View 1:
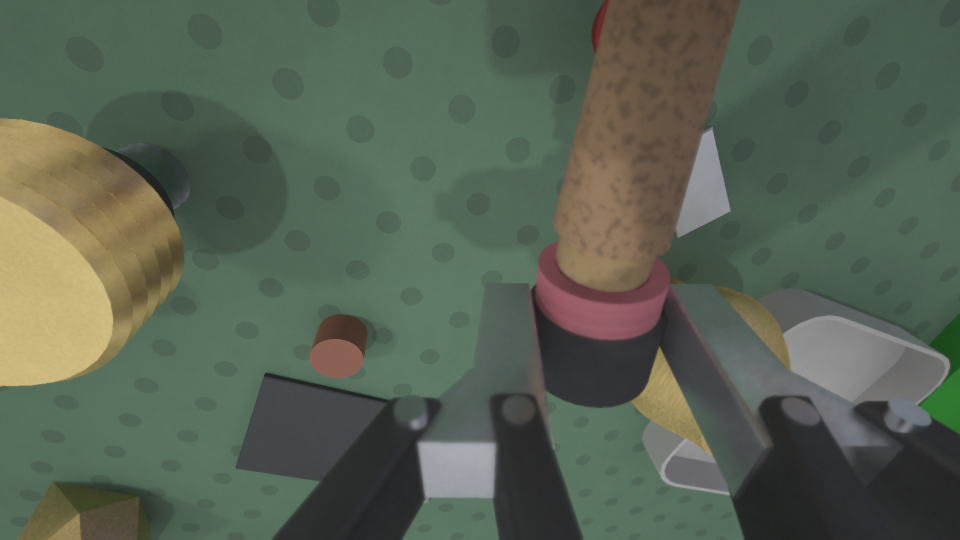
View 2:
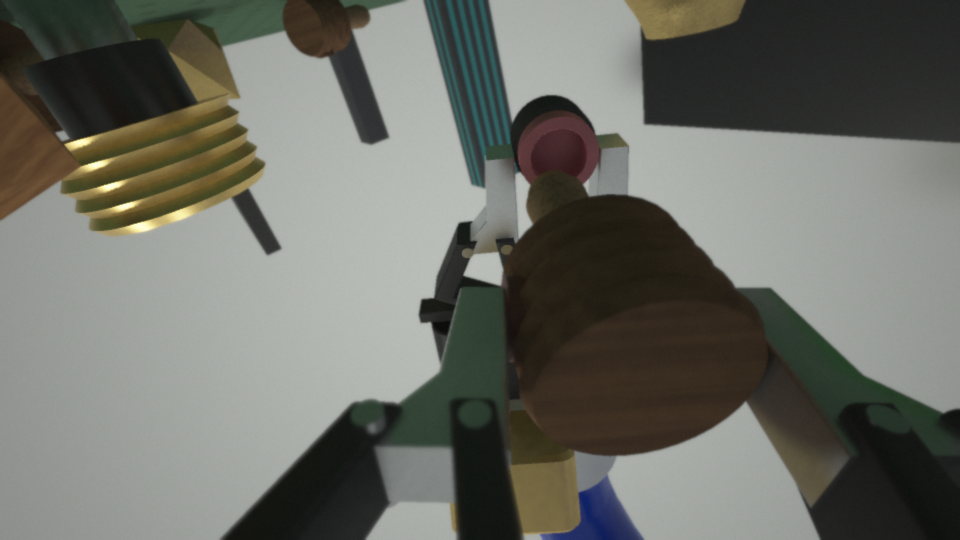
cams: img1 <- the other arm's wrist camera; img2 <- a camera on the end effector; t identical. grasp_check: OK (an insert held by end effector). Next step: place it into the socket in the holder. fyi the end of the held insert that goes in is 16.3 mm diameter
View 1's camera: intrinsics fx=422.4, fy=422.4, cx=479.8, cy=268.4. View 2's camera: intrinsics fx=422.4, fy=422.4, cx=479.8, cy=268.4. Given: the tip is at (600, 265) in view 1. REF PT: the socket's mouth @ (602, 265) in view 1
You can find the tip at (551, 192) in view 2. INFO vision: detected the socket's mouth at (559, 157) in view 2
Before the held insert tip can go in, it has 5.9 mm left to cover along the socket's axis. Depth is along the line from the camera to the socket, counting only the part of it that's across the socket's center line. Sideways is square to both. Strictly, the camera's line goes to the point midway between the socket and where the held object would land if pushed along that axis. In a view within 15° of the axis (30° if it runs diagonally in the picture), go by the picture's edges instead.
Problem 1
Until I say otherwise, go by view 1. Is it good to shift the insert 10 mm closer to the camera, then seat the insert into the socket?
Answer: Not yet. That move goes the wrong way. Tilt the insert's tail end 4° left, pivoting on its tip. Move the insert 10 mm farther from the camera. Then guide it straight in.
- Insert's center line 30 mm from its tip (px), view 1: (649, 86)
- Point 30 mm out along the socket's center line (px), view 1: (630, 113)
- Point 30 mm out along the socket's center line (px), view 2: (577, 194)
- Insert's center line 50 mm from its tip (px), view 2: (595, 284)
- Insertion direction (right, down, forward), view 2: [-0.01, -0.55, 0.84]
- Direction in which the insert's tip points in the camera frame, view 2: [-0.07, -0.58, 0.81]
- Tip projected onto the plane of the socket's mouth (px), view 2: (549, 185)
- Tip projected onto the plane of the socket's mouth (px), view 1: (595, 292)
